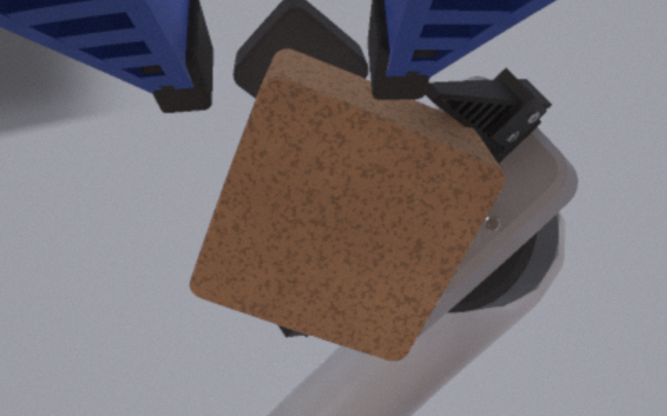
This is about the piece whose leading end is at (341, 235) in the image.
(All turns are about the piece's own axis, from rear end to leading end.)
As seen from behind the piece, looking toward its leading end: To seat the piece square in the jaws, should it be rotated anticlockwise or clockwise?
Anticlockwise
